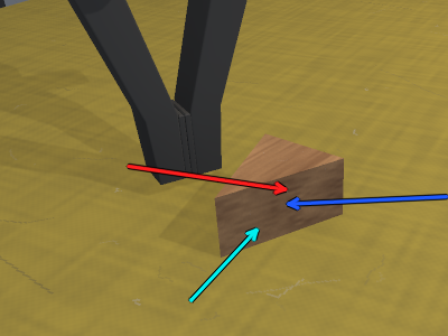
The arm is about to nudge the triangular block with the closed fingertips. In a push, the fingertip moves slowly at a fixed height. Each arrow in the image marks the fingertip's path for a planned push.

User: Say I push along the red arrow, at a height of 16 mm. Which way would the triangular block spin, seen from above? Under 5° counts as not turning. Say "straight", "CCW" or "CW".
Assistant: CCW
